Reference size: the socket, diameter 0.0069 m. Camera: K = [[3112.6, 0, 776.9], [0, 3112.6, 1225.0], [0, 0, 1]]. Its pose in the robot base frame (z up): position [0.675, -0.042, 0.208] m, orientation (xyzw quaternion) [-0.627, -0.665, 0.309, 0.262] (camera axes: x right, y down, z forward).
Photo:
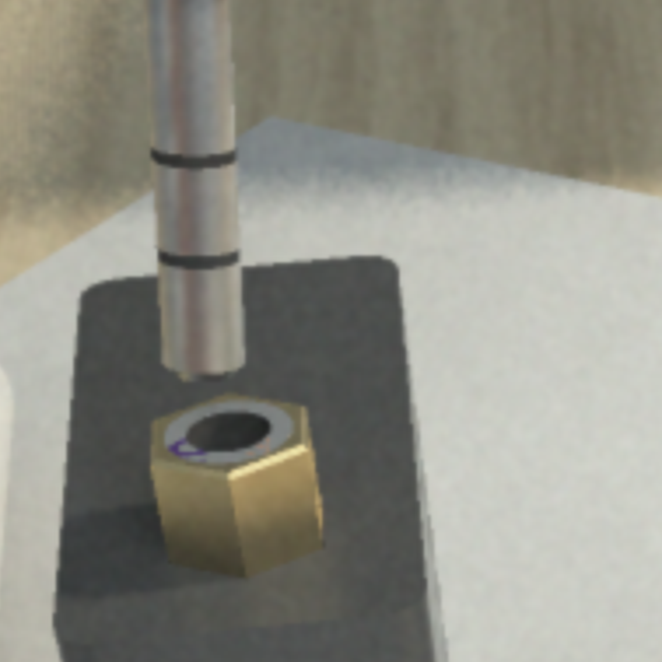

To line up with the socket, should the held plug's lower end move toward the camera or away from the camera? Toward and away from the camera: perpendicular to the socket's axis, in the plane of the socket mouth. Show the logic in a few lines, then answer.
Tip at (204, 374), socket at (228, 432)
Gap along the axis ≈ 4.7 mm
Pushed straight in, it lands at (214, 428)
Its miss has a component of 5.5 px away from the camera
Scale that way ≈ 5.88 px/mm
Offset = 5.5 / 5.88 = 0.9 mm
So: toward
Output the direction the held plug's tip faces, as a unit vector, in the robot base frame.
[0.19, -0.07, -0.98]
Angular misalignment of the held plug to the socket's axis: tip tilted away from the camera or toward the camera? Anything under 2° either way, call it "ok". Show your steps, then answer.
If it were straight, the held plug would be seen about 64° from end-on
It's seen about 74° from end-on
Its top leans 74 - 64 = 10° away from the camera, so its tip points toward the camera
So: toward
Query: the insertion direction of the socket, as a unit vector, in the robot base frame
[0.00, 0.00, -1.00]
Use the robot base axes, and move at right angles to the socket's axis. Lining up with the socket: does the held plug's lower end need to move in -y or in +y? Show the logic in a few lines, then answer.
Move right ≈ 1.1 mm, along [-0.28, 0.96, 0.00]
Move away from the camera ≈ -0.9 mm, along [-0.96, -0.28, 0.00]
y: 1.1 × 0.96 + -0.9 × -0.28 = 1.3 mm
So: +y
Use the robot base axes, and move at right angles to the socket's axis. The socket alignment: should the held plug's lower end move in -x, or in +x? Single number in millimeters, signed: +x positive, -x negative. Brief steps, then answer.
Move right ≈ 1.1 mm, along [-0.28, 0.96, 0.00]
Move away from the camera ≈ -0.9 mm, along [-0.96, -0.28, 0.00]
x: 1.1 × -0.28 + -0.9 × -0.96 = 0.6 mm
So: 0.6
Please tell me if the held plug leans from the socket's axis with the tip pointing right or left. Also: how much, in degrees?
left, 7°
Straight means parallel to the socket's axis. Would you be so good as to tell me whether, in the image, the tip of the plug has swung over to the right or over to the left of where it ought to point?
It has swung 7° over to the left.
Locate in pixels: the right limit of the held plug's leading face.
(233, 373)
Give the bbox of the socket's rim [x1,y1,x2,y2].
[185, 411, 271, 453]
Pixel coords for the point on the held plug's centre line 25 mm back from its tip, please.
(188, 42)
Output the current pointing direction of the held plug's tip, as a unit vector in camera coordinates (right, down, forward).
[-0.05, 0.85, 0.52]
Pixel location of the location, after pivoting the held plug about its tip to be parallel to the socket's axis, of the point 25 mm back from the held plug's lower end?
(149, 61)
